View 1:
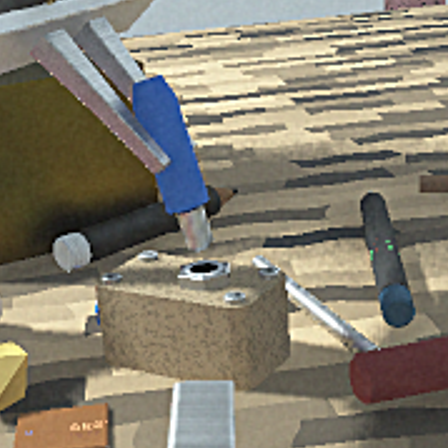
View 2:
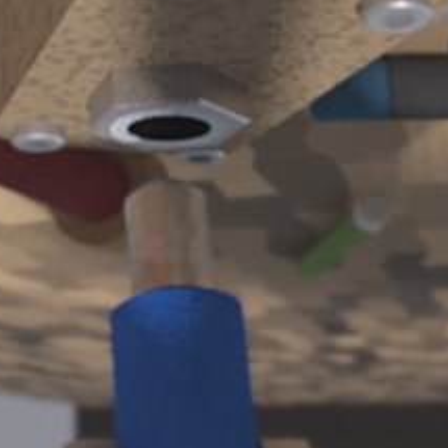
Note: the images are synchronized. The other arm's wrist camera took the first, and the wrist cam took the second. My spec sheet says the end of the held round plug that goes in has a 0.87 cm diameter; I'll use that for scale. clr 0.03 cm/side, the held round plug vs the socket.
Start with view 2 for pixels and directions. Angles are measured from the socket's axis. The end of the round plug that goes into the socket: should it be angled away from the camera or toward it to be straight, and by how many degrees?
Toward the camera, 14°
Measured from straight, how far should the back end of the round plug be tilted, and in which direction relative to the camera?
14°, away from the camera
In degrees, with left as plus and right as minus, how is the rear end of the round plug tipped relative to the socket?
-4°
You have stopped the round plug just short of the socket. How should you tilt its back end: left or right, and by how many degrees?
Left, 4°
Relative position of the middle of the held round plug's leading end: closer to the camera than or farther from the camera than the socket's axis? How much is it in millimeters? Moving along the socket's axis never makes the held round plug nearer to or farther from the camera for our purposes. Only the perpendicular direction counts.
Farther, 0.2 mm
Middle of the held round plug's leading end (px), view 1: [202, 248]
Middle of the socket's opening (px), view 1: [203, 268]
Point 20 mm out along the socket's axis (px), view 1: [198, 207]
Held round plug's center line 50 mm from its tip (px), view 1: [151, 91]
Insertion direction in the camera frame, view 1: [0.08, 0.91, 0.41]
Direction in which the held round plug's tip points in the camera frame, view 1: [0.30, 0.91, 0.28]
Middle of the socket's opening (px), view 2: [169, 128]
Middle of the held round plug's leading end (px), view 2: [164, 192]
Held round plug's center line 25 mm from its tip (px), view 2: [184, 418]
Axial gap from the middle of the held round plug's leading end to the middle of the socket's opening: 7.1 mm
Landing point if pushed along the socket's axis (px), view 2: [162, 129]
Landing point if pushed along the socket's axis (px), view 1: [204, 269]
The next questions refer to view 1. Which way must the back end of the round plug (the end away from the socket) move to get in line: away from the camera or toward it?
Toward it
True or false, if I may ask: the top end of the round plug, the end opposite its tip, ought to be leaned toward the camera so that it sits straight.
True
